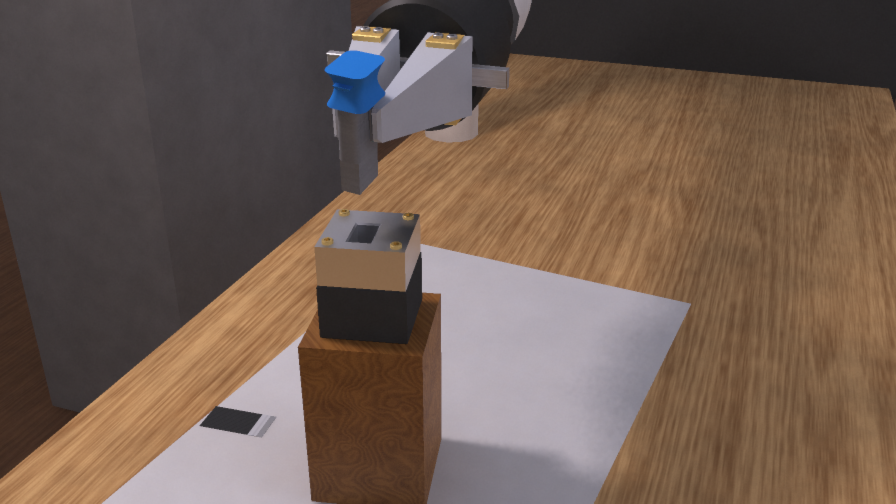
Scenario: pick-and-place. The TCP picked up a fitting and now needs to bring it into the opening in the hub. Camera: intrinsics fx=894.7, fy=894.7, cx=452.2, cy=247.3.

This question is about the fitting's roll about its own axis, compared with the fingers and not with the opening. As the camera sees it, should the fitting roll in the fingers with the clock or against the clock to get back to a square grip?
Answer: against the clock
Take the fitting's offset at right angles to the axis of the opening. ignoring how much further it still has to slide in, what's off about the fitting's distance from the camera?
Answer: it's too far
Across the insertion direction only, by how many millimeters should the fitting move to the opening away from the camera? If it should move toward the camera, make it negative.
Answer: -5.3 mm
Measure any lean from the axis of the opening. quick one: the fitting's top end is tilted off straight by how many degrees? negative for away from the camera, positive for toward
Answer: +10°
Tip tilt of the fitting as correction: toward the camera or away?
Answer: As correction, the tip should be tilted 10° toward the camera.
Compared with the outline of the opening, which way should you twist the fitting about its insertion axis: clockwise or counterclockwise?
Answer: Twist it counterclockwise.
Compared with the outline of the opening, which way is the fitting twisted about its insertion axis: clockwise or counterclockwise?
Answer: It's twisted clockwise.
